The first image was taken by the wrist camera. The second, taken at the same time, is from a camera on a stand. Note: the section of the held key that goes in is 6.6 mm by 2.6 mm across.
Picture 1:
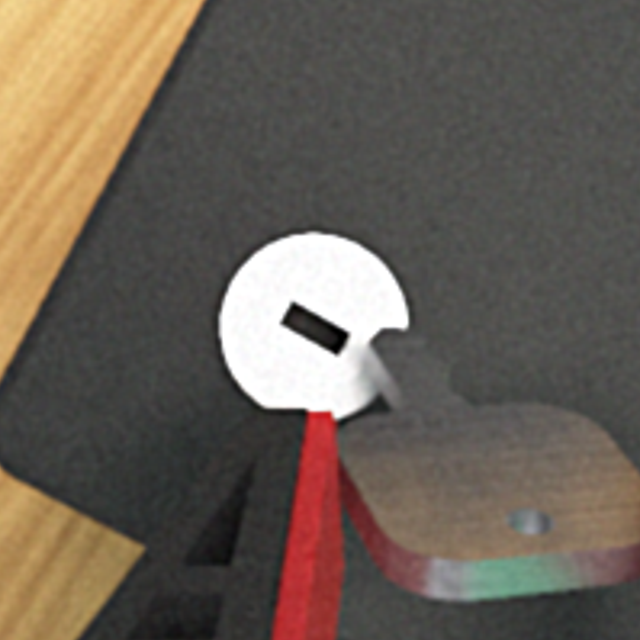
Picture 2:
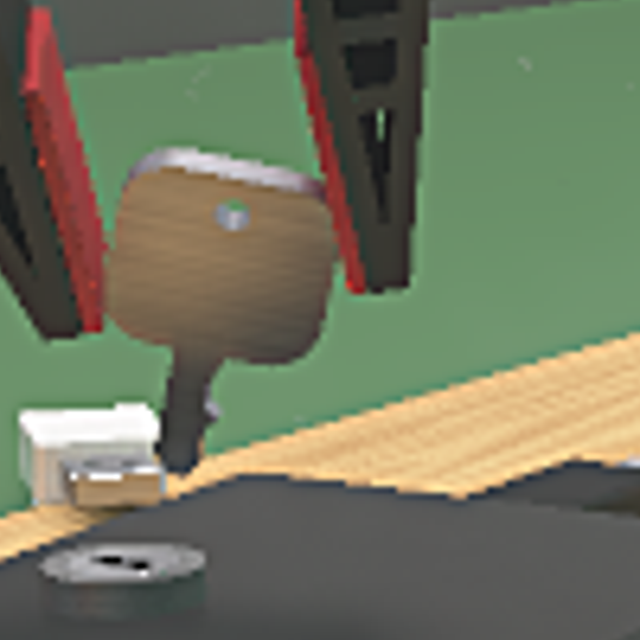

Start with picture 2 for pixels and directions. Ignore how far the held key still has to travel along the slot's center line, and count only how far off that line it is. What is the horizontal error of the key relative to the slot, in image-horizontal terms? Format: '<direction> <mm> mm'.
right 6.5 mm
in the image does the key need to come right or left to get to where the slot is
left
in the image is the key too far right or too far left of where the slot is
too far right
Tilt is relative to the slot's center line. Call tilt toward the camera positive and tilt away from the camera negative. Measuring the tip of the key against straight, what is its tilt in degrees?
-25°
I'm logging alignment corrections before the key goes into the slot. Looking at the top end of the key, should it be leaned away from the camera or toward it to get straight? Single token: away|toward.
away
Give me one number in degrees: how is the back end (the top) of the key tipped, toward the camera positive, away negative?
+25°
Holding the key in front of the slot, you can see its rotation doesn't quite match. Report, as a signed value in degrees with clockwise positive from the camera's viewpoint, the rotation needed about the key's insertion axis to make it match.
+29 degrees
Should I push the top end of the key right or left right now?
Left
